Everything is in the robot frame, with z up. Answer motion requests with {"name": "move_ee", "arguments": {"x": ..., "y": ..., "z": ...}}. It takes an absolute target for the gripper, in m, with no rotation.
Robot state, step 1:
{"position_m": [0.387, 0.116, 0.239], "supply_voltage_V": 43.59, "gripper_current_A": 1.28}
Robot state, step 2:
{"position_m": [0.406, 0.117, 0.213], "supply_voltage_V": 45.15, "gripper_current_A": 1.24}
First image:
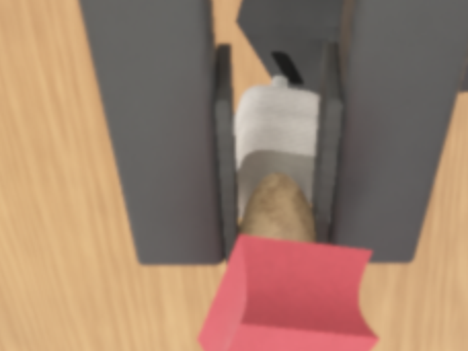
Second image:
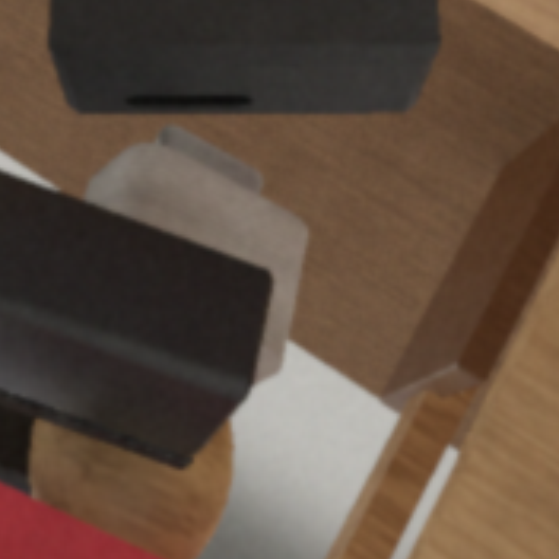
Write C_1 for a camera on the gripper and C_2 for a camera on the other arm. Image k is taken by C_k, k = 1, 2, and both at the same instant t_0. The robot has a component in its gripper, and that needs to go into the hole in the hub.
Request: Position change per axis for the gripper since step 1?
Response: [0.019, 0.001, -0.026]

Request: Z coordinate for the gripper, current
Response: 0.213 m

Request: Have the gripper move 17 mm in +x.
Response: {"name": "move_ee", "arguments": {"x": 0.423, "y": 0.117, "z": 0.213}}
